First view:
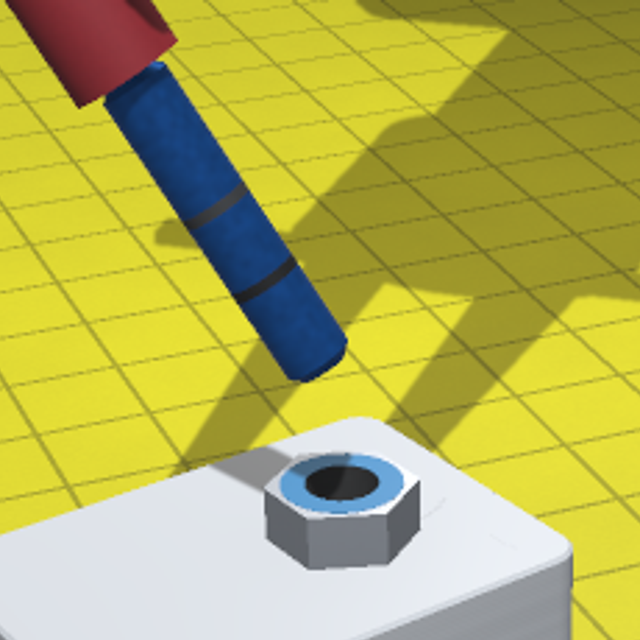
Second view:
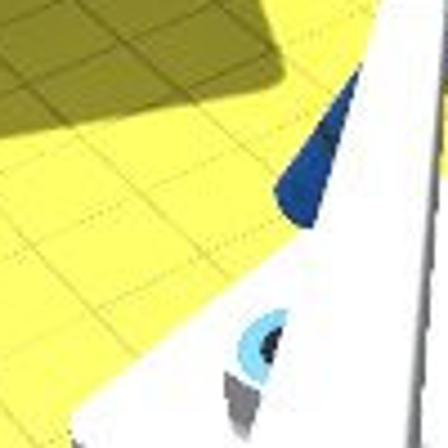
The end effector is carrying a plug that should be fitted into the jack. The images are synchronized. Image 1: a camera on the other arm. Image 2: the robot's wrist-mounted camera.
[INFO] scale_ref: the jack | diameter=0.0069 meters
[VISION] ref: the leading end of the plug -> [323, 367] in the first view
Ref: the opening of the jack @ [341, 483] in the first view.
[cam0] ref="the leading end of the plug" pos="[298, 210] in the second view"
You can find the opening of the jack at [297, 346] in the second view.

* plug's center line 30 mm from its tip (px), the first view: [127, 74]
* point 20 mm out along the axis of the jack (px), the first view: [334, 280]
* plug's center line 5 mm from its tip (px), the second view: [325, 171]
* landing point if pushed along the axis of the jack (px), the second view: [303, 324]
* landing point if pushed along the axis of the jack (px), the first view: [329, 497]
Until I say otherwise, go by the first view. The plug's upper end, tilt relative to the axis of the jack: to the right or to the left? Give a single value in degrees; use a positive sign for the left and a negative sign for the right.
31
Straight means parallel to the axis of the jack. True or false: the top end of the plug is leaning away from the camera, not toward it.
True
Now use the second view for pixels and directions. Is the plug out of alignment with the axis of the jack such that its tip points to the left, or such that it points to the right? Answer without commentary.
left
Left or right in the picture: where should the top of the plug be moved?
Left
